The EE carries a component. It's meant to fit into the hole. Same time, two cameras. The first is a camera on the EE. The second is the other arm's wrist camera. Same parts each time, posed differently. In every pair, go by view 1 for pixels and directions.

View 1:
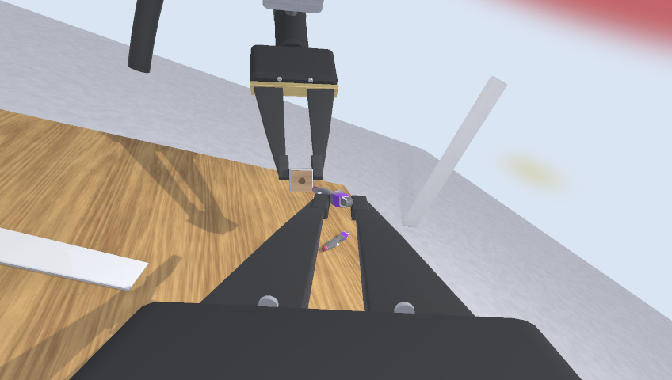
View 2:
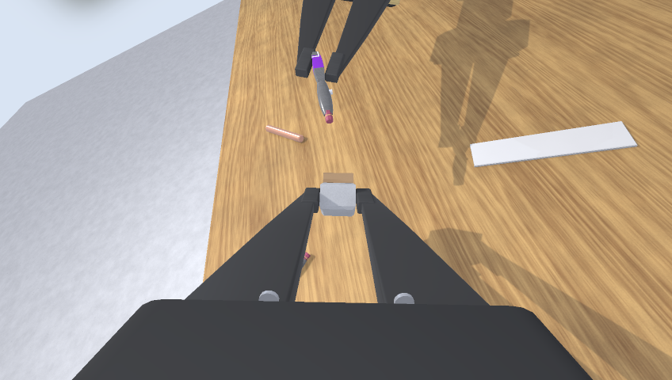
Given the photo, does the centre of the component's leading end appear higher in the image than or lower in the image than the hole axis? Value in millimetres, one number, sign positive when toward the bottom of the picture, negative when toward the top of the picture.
+2.0

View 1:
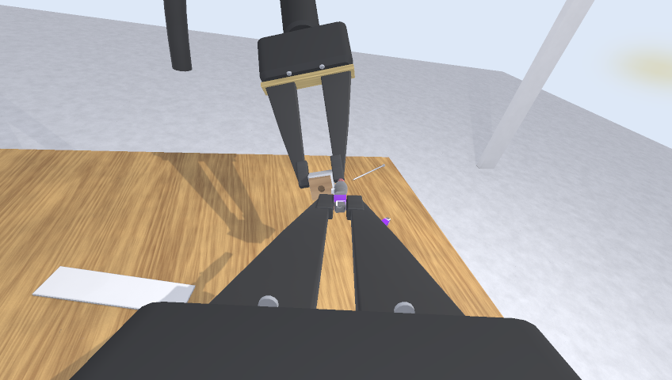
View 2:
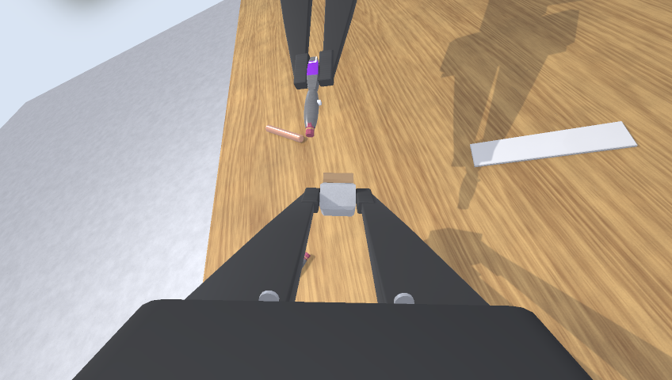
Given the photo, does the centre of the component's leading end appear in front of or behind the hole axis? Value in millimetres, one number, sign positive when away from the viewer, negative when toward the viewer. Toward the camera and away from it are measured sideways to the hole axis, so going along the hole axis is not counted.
-16.4

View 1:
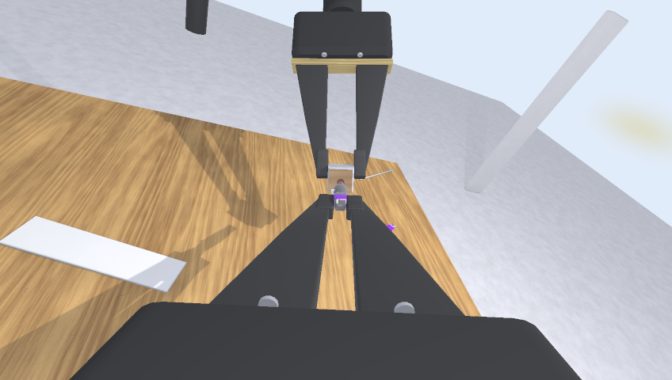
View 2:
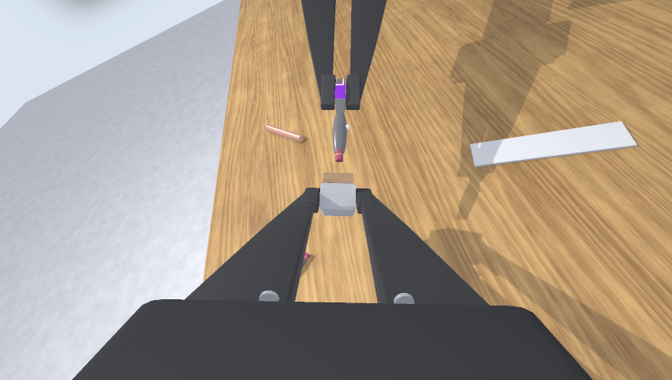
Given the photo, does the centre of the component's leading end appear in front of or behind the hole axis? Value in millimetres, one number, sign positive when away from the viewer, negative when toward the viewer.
-1.5

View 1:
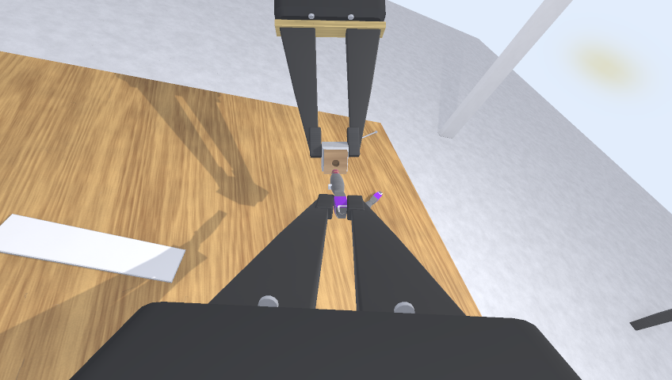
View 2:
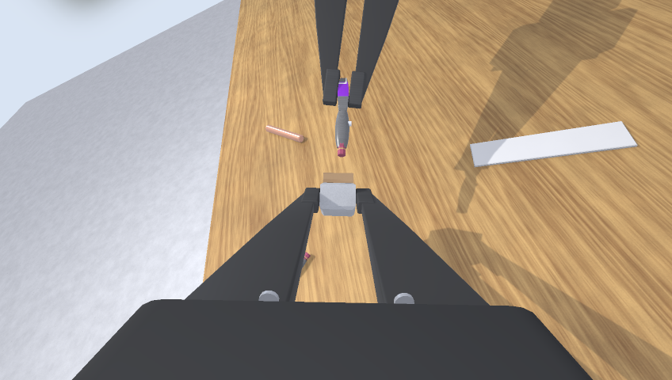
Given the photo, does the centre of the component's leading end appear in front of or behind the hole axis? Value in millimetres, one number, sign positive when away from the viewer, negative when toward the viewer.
+0.1

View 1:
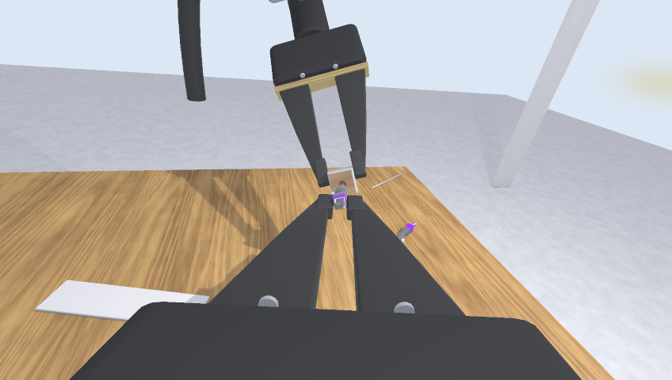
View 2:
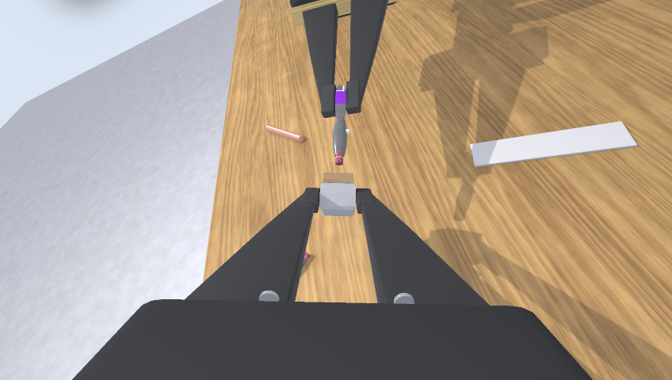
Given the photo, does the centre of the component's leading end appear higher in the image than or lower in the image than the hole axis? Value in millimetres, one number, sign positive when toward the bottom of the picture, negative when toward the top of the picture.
+0.1

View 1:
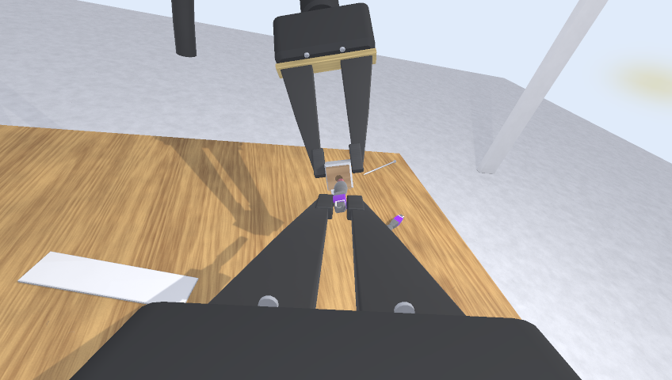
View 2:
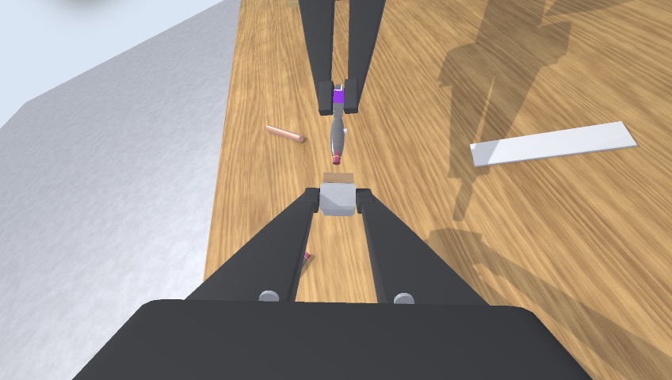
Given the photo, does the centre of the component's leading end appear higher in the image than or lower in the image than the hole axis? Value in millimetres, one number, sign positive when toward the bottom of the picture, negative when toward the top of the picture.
-0.5
